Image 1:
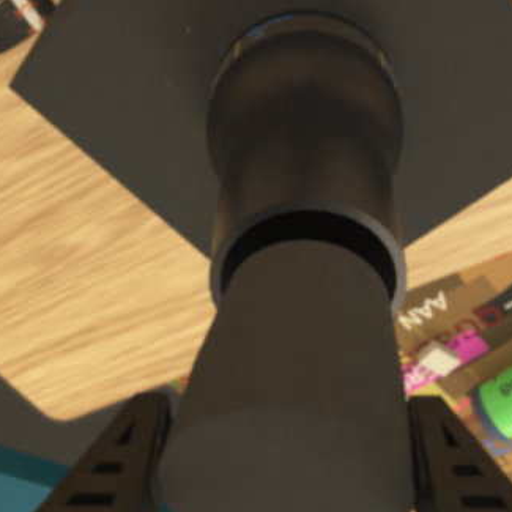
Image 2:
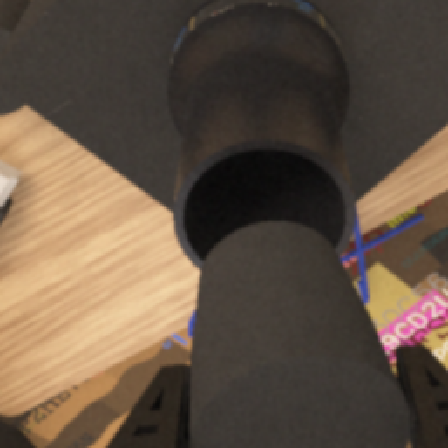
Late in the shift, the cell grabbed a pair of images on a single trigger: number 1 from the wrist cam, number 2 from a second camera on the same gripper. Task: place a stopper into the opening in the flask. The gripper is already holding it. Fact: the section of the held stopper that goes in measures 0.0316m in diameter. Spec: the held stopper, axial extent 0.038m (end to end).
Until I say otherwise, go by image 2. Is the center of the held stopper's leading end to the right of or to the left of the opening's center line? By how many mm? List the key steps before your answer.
Leading end at x=270, y=281, opening at x=264, y=219
Gap along the axis ≈ 12.7 mm
Pushed straight in, it lands at x=268, y=240
Its miss has a component of 3.0 px to the right
Scale that way ≈ 5.03 px/mm
Offset = 3.0 / 5.03 = 0.6 mm
Answer: right, 0.6 mm
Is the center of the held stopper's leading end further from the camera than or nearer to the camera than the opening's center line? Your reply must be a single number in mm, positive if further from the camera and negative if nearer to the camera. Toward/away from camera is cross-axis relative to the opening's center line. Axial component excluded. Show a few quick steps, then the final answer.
Image 2: leading end at x=270, y=281, opening at x=264, y=219
Image 1: leading end at x=307, y=309, opening at x=308, y=286
Let g be the gap along the axis, d the offset away from image 2's camera, and s the offset to the right in image 2
s ≈ 0.6 mm
In image 2 it looks 11.6 mm out along the axis: 0.57 g + 0.82 d = 11.6
In image 1 it looks 3.7 mm out along the axis: 0.62 g - 0.78 d - 0.07 s = 3.7
Solving: g = 12.7 mm, d = 5.3 mm
Answer: 5.3
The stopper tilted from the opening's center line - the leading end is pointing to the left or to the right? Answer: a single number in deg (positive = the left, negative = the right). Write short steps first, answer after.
Leading end at x=270, y=281
30 mm back along its center line: x=294, y=401
If it were straight, that would be at x=277, y=403
The difference has a component of 17.3 px to the right
At about 6.36 px/mm, that's 17.3 / 6.36 = 2.7 mm
Its back end leans asin(2.7 / 30) = 5° that way, so its leading end points to the left
Answer: 5
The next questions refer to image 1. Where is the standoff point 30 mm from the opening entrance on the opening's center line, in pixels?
x=310, y=408
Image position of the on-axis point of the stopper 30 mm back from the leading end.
x=290, y=449
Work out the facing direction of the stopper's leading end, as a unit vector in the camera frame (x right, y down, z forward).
[0.09, -0.73, 0.68]
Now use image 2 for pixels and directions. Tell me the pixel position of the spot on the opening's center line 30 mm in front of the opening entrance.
x=269, y=323
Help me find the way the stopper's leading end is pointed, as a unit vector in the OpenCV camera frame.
[-0.12, -0.46, 0.88]
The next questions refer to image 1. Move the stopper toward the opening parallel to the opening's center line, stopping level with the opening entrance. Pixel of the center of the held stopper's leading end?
x=306, y=262
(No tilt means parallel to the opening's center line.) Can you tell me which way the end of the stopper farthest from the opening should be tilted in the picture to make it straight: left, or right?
Right
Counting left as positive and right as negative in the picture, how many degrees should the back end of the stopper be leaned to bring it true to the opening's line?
-5°
